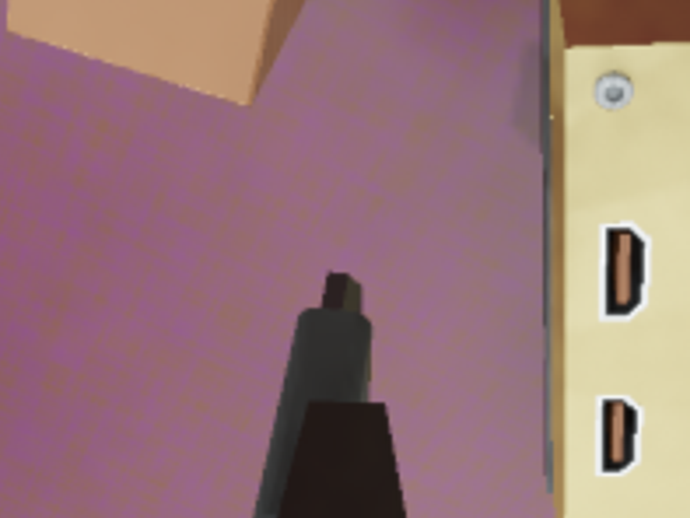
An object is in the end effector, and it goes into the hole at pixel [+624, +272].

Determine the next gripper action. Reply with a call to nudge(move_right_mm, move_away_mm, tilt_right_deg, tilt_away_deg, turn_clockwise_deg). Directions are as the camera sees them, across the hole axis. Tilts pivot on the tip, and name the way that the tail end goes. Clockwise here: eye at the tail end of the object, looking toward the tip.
nudge(36.3, -2.1, 4, -8, -7)
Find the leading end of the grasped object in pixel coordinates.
[344, 309]
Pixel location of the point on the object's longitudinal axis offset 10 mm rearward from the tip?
[333, 368]
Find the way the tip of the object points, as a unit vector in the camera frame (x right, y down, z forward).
[0.09, -0.67, 0.73]
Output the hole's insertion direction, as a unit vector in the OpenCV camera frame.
[0.02, -0.57, 0.82]
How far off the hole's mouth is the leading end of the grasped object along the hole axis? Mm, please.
3.6 mm
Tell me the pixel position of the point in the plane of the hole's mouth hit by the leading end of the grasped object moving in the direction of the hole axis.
[346, 292]
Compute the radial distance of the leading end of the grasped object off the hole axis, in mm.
36.4 mm
